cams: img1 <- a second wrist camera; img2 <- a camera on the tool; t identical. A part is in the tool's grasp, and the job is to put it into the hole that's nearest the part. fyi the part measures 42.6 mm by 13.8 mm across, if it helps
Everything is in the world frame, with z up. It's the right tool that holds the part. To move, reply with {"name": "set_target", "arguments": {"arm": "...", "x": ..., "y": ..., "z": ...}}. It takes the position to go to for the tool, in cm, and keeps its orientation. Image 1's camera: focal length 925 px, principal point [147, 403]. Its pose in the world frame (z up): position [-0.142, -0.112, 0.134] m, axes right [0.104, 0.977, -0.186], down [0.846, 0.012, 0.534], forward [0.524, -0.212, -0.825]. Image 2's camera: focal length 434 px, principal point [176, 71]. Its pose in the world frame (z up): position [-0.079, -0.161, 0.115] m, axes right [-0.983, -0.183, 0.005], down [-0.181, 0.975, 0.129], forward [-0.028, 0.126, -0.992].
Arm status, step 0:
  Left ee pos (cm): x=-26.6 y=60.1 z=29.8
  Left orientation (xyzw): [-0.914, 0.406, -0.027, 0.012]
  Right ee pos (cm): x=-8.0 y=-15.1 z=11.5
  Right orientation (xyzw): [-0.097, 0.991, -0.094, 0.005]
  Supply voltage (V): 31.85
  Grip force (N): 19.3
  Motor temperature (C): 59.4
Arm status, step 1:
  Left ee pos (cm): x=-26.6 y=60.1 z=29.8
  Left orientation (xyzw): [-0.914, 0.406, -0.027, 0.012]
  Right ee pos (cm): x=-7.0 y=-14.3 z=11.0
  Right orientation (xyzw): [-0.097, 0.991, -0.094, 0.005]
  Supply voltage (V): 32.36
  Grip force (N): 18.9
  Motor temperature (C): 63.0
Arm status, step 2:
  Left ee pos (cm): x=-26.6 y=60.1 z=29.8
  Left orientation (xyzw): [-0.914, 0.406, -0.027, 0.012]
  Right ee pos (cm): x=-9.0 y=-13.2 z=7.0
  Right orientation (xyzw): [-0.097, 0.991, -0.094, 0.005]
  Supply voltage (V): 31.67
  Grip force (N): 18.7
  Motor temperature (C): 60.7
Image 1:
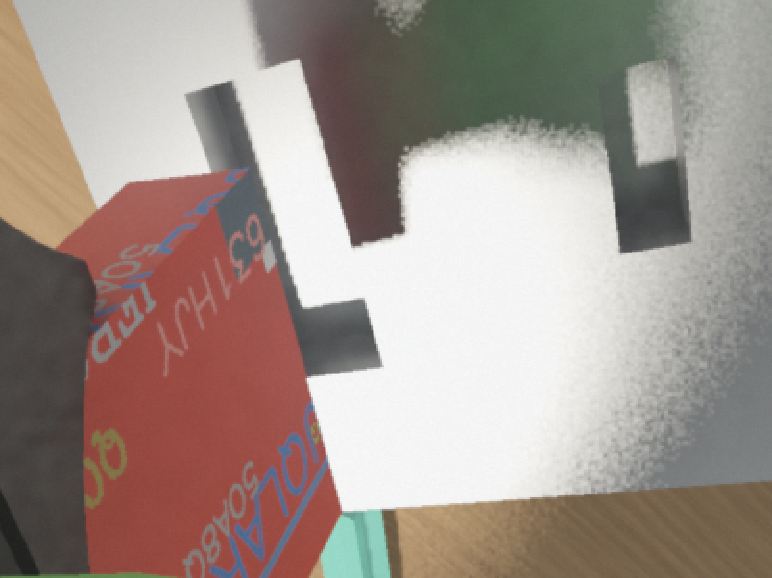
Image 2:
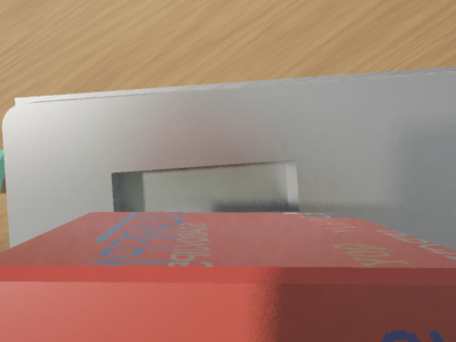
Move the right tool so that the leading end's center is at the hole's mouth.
{"name": "set_target", "arguments": {"arm": "right", "x": -9.1, "y": -12.9, "z": 4.0}}
